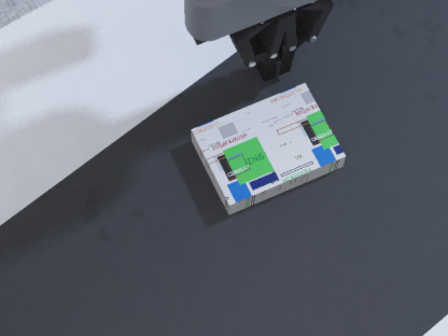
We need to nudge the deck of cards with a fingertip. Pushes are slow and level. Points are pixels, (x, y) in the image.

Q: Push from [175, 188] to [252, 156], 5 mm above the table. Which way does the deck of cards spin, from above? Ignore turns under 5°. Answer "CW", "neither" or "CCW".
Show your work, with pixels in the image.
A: In the image, it goes mostly right.
The center of mass is at [267, 148].
The push's line passes through the center of mass.
Pushing right, through the center of mass, slides it with almost no turn.
Answer: neither
